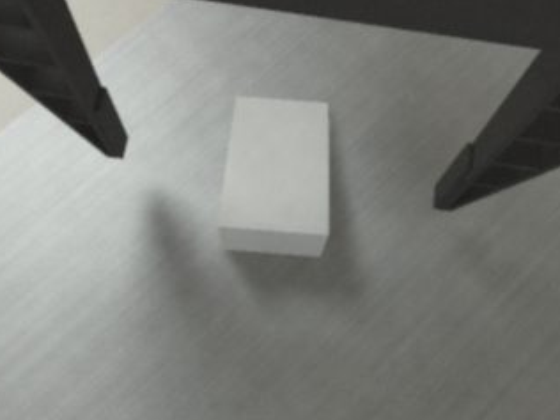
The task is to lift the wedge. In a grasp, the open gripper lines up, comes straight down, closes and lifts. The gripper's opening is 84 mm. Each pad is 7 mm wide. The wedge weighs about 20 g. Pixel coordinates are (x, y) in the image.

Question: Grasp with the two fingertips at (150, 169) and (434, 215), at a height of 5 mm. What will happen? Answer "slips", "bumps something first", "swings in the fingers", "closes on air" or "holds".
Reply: holds
